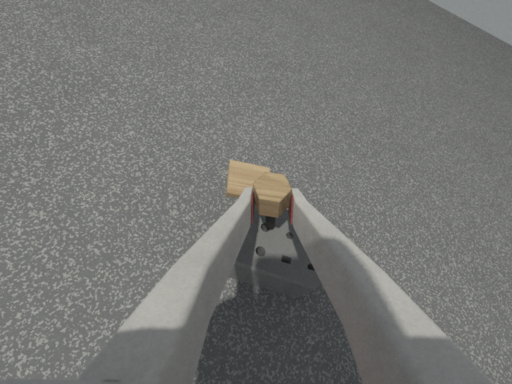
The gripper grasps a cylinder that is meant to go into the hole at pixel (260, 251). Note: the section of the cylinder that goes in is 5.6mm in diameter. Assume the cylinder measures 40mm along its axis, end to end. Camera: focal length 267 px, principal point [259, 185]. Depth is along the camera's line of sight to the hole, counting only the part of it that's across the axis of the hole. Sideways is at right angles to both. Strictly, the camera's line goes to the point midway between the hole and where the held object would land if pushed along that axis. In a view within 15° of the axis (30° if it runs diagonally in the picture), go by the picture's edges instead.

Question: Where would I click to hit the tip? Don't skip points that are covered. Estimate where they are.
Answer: [270, 225]
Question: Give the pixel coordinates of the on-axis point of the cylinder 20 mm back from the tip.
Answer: [271, 207]
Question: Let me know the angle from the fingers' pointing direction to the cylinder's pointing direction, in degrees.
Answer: 51
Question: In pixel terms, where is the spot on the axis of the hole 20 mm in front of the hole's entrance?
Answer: [272, 237]
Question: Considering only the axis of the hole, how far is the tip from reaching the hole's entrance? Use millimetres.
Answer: 2 mm
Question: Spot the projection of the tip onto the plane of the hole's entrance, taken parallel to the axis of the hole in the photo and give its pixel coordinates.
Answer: [269, 226]
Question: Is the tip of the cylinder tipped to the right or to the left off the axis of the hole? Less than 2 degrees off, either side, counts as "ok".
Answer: Right
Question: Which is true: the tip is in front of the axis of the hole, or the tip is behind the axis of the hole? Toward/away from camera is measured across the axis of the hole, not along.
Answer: Behind
